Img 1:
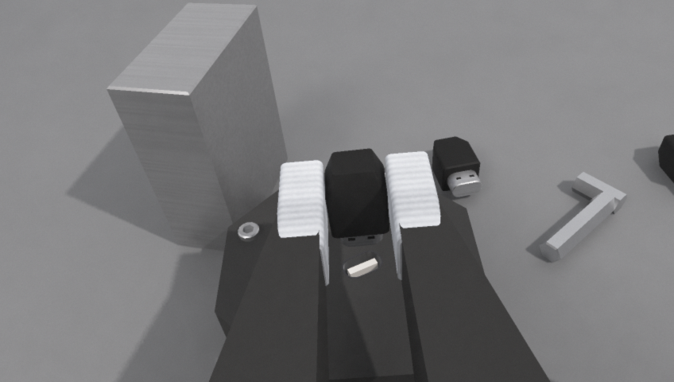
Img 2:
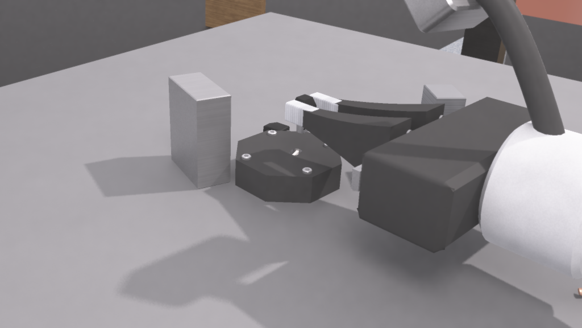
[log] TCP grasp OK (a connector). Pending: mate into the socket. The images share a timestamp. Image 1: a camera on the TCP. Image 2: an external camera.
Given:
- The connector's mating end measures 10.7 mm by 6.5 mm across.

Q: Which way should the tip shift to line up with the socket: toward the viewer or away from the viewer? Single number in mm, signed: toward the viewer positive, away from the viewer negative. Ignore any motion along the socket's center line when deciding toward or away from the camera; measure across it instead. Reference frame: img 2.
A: -3.4

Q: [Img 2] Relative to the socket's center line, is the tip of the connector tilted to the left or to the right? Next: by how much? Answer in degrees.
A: 1 deg right

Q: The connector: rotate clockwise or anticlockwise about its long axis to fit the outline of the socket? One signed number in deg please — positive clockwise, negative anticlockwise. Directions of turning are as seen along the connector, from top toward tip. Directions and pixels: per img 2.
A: -22

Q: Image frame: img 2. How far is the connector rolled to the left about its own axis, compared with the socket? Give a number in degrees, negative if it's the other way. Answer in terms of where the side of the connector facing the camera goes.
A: 22
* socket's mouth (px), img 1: [362, 264]
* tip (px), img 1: [361, 236]
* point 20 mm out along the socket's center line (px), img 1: [358, 216]
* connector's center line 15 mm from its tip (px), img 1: [356, 193]
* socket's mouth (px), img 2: [295, 151]
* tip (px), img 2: [303, 130]
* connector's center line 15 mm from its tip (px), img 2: [303, 110]
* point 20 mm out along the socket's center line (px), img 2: [297, 126]
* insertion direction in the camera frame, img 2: [-0.05, 0.89, 0.45]
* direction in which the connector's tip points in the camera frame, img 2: [-0.03, 0.89, 0.46]
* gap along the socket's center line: 18.3 mm
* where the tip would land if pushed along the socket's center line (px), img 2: [301, 154]
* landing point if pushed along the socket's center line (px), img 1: [365, 280]
